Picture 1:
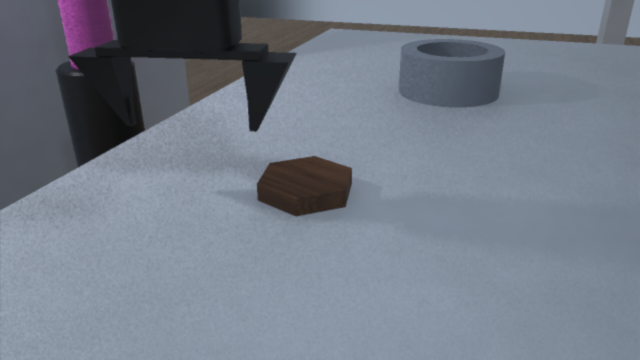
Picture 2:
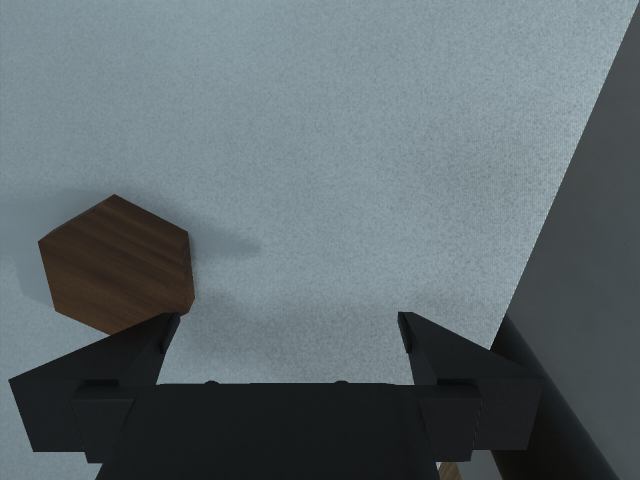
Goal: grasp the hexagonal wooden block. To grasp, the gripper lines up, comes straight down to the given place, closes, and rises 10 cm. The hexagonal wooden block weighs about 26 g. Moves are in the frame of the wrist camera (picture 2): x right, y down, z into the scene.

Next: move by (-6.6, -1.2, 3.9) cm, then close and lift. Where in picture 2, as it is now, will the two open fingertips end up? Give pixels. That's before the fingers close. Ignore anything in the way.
(64, 276) and (243, 276)

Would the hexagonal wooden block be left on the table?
Yes.

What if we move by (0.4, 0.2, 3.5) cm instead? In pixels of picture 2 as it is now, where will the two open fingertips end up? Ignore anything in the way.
(212, 308) and (394, 308)

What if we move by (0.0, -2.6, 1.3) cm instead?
(189, 248) and (392, 249)

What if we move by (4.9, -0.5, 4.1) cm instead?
(309, 290) and (486, 290)

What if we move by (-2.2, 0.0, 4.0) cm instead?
(159, 302) and (336, 302)

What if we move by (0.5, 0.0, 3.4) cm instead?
(213, 304) and (396, 303)

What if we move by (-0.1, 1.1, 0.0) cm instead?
(178, 345) and (395, 345)

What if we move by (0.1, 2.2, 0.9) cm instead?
(189, 367) and (395, 367)
